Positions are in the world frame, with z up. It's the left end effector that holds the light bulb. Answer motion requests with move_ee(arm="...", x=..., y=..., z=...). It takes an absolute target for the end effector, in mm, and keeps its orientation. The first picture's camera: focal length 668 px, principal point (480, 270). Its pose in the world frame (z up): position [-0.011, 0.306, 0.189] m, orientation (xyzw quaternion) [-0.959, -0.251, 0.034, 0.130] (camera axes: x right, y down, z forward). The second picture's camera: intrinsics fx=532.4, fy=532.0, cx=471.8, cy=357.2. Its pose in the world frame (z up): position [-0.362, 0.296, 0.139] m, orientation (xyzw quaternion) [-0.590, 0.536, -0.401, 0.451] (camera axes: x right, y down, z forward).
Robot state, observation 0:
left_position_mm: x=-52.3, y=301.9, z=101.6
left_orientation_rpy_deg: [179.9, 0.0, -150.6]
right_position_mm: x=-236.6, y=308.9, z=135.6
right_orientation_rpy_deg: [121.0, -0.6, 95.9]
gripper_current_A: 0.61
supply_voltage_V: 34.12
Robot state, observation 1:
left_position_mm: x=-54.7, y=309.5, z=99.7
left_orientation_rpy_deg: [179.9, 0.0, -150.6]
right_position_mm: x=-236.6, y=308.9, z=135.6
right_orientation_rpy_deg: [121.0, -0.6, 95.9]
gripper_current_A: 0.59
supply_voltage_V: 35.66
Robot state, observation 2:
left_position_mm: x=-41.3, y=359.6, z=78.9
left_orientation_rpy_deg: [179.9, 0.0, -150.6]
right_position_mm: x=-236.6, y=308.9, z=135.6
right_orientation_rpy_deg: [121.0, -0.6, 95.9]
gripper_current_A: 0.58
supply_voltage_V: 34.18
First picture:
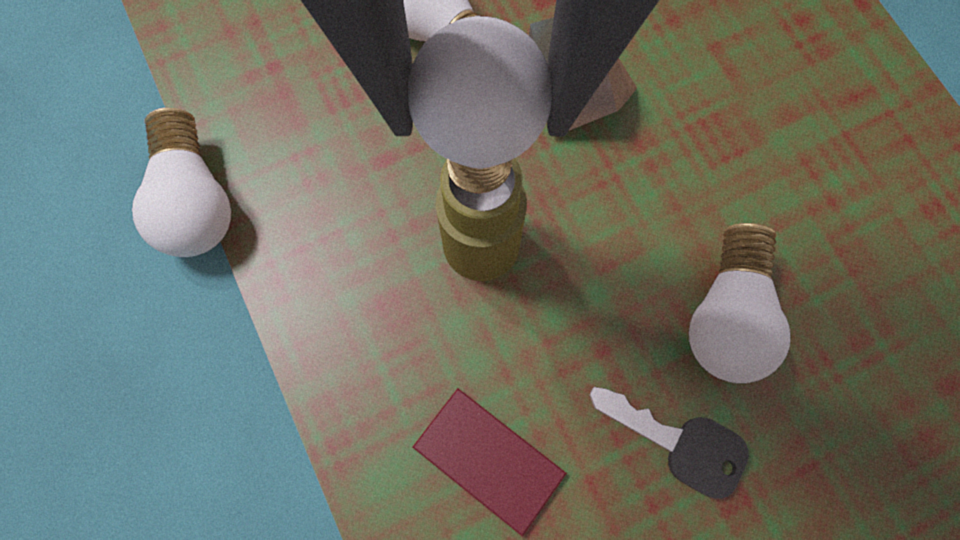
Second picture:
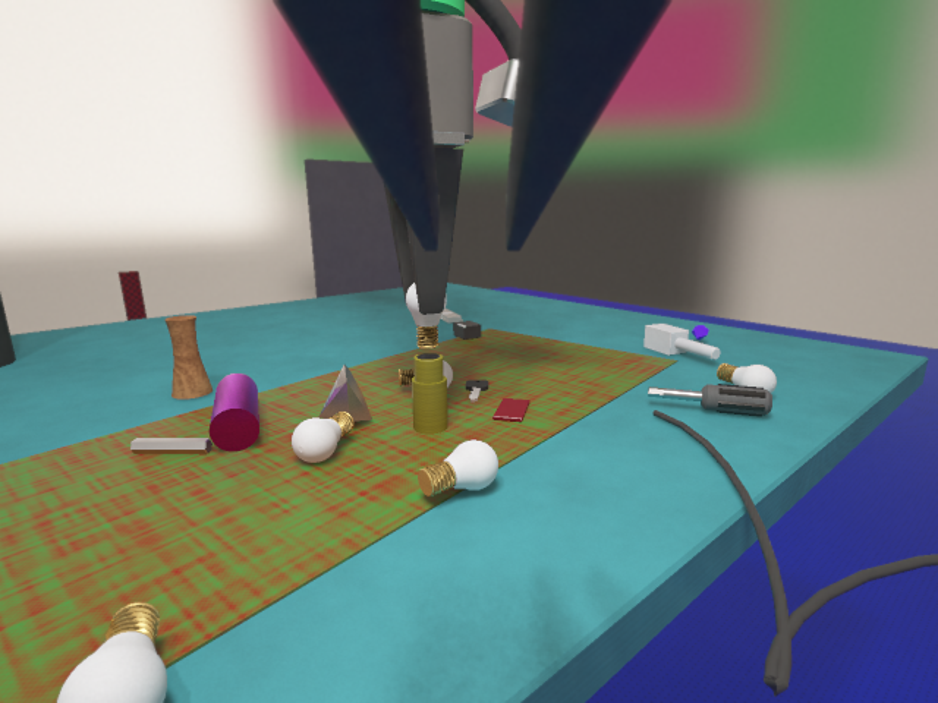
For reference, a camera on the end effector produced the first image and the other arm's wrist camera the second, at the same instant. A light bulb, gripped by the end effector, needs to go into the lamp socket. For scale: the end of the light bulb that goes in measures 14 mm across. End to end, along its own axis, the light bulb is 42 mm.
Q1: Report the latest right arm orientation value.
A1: [121.0, -0.6, 95.9]

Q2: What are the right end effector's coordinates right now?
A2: x=-236.6, y=308.9, z=135.6

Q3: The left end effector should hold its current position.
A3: move_ee(arm="left", x=-41.3, y=359.6, z=78.9)
